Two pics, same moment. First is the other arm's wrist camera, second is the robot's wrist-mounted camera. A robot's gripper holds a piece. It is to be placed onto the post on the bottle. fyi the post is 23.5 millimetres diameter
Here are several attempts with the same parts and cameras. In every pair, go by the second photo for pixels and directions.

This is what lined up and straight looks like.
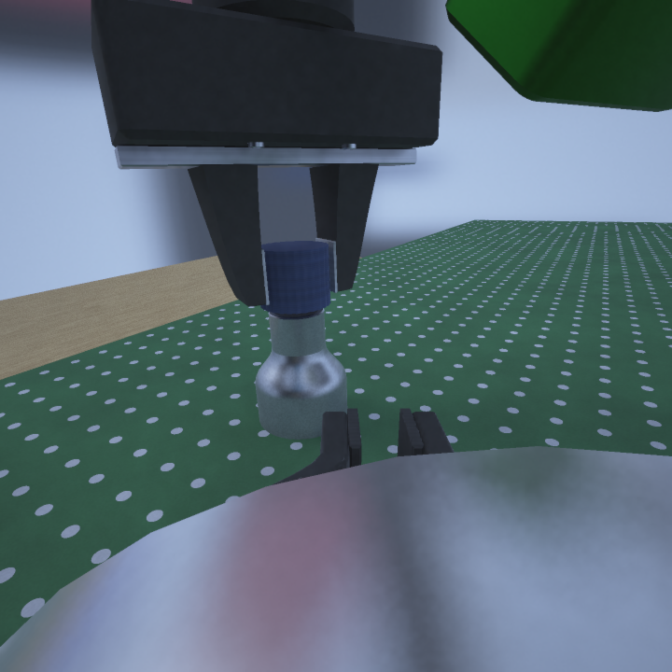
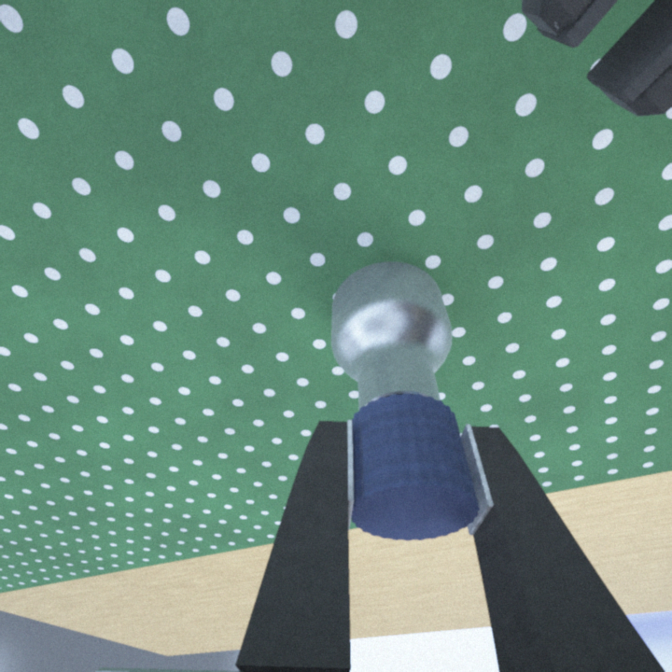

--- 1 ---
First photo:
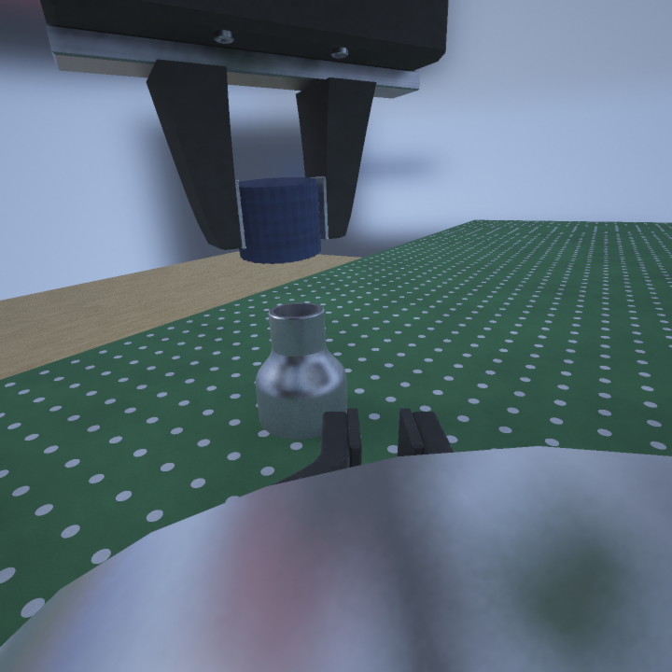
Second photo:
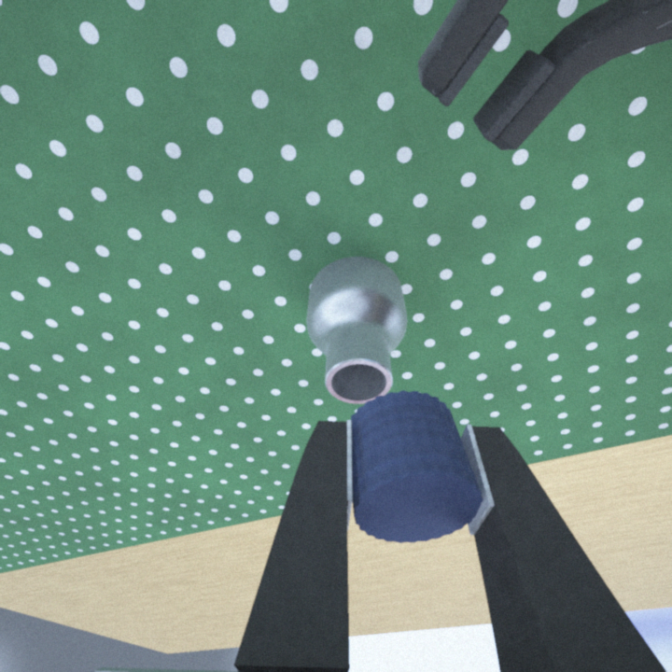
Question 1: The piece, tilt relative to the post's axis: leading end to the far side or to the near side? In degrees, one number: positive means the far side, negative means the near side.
5
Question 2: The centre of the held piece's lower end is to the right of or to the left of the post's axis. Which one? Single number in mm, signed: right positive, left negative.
11.3
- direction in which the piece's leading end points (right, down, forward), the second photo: [-0.05, -0.60, 0.80]

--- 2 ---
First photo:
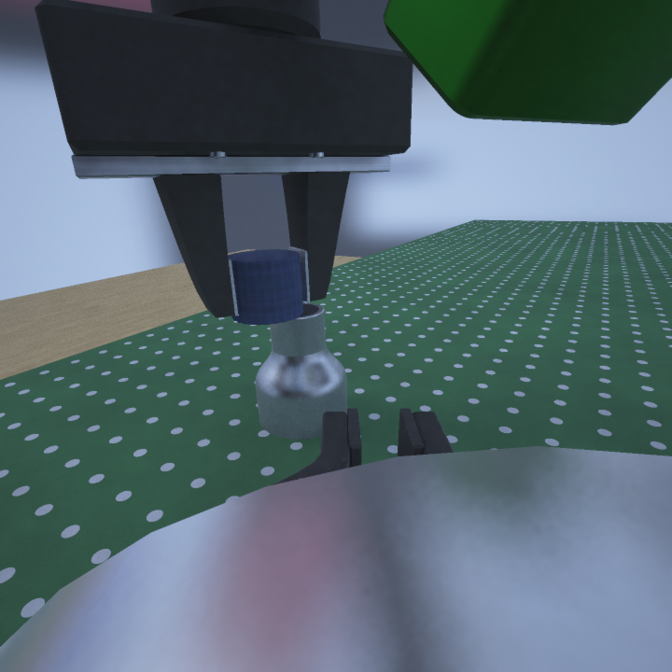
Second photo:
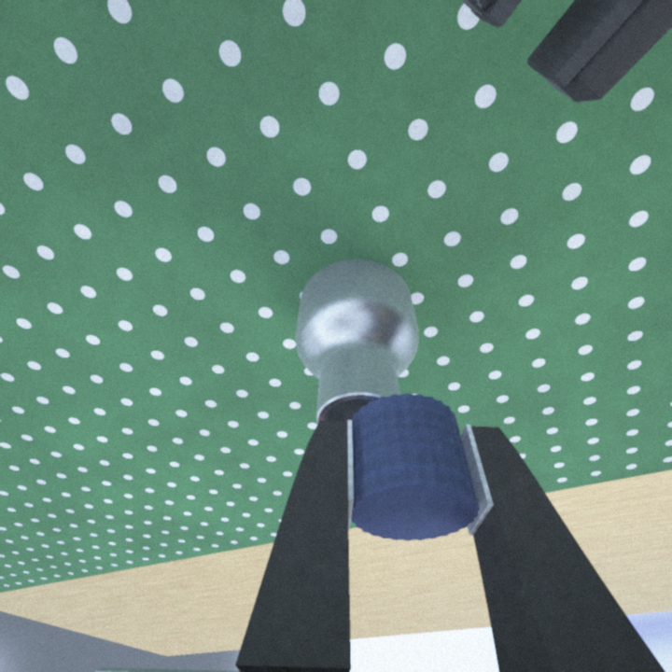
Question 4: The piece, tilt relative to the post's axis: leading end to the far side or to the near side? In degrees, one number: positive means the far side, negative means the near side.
0
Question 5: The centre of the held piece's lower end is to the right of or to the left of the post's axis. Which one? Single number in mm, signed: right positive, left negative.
11.4
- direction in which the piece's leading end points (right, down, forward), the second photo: [0.02, -0.67, 0.75]

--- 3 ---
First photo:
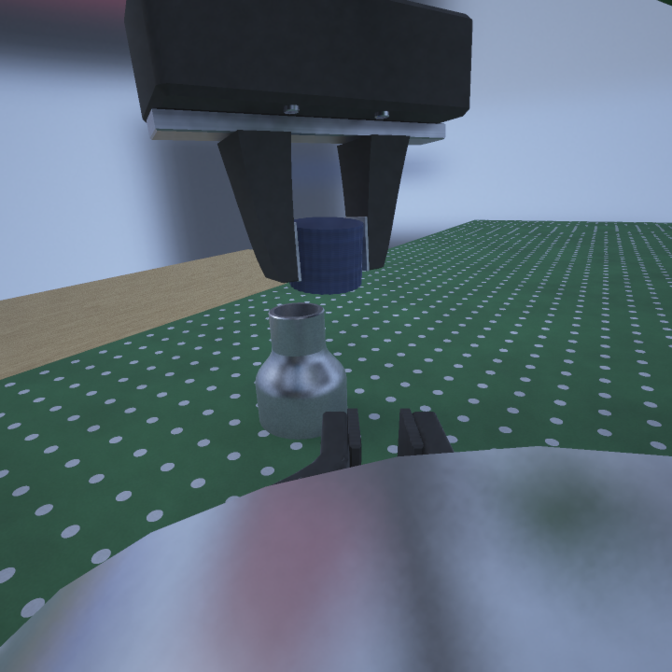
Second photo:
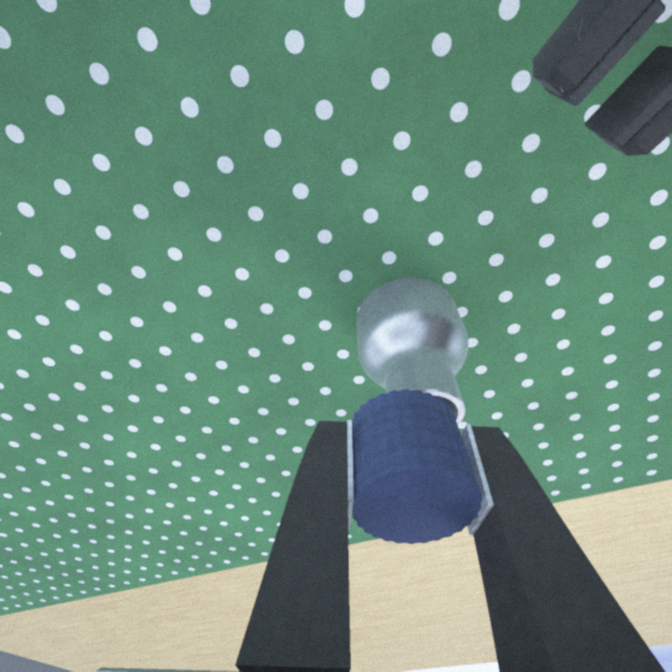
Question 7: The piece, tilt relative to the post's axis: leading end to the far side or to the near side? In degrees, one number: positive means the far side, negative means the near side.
5
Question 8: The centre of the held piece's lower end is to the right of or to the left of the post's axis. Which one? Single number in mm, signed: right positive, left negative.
-7.8
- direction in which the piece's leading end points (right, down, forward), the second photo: [0.01, -0.55, 0.83]
